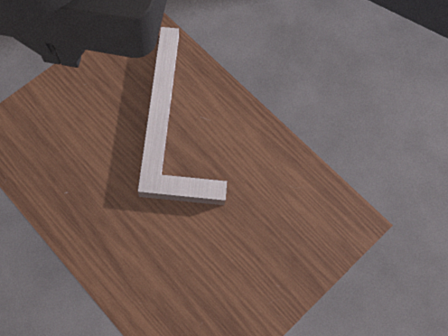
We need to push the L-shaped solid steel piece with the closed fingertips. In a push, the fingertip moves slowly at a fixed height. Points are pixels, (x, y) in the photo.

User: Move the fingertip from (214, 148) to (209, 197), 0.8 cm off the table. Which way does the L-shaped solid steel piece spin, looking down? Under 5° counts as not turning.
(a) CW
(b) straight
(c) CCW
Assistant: a

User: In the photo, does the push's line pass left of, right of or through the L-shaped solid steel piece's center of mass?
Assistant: Right of it

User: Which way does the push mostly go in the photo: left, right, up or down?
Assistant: down
